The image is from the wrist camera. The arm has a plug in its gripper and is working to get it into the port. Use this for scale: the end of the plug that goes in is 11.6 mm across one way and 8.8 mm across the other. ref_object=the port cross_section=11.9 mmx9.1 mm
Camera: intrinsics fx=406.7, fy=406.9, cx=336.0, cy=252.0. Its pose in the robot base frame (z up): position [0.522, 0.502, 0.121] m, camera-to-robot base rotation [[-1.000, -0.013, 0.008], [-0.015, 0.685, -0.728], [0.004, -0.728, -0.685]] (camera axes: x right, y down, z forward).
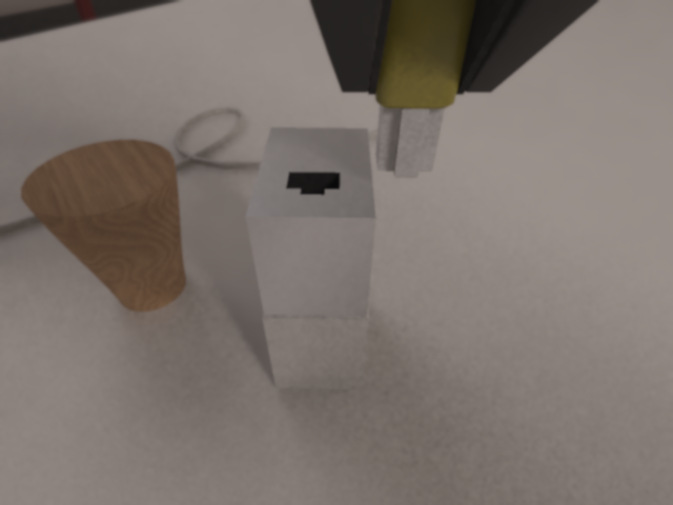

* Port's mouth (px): (313, 180)
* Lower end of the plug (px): (403, 163)
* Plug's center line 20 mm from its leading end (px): (415, 69)
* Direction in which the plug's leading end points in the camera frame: [0.00, 0.72, 0.70]
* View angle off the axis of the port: 57 degrees
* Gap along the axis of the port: 5 mm
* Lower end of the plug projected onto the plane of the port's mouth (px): (400, 182)
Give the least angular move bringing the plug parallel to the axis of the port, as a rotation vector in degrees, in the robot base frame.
[1, 0, 0]
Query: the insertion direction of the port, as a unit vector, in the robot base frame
[0.00, 0.00, -1.00]
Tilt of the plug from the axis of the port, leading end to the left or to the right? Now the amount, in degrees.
0 degrees
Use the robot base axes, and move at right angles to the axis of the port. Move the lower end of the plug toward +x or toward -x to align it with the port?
+x
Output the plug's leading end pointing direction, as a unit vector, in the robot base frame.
[0.00, -0.02, -1.00]
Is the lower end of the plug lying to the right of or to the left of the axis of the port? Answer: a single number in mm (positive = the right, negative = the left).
+20
